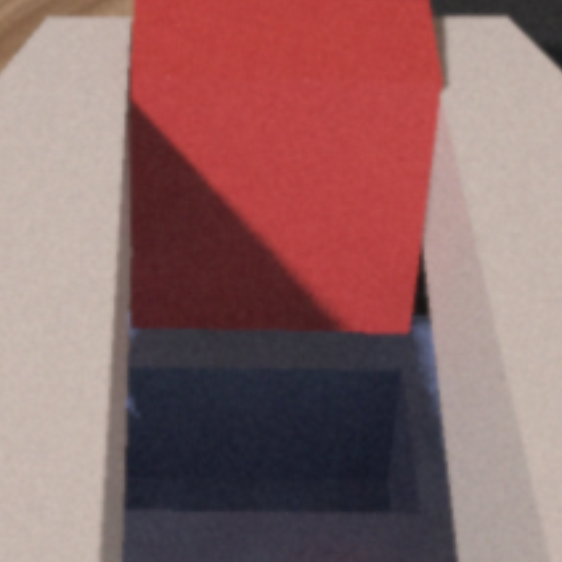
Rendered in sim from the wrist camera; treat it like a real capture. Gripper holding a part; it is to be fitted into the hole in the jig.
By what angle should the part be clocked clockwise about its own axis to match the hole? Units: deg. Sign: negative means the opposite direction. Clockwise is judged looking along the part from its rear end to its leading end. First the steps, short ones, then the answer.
Across its leading end, its midline runs from (131, 281) to (402, 286)
Matched to the hole, that would run from (131, 282) to (402, 285)
So it's rolled about 0°
Final answer: 0
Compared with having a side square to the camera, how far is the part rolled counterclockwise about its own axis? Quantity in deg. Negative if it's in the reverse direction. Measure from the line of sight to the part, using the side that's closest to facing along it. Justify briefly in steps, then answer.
Across its leading end, its midline runs from (131, 281) to (402, 286)
Square to the camera, that would run from (131, 273) to (403, 294)
So it's rolled about 5° counterclockwise
Final answer: 5
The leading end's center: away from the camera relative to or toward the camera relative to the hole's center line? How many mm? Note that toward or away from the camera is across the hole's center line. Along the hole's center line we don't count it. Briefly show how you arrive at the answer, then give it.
Leading end at (267, 283), hole at (248, 437)
Gap along the axis ≈ 12.6 mm
Pushed straight in, it lands at (259, 398)
Its miss has a component of 39.3 px away from the camera
Scale that way ≈ 9.59 px/mm
Offset = 39.3 / 9.59 = 4.1 mm
Final answer: 4.1 mm away
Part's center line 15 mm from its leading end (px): (277, 130)
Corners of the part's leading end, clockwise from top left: (132, 237), (397, 242), (408, 332), (129, 328)
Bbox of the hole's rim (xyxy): [81, 365, 421, 513]
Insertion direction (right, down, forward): [-0.02, 0.79, 0.61]
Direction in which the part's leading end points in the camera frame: [-0.02, 0.79, 0.61]
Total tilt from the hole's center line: 0°
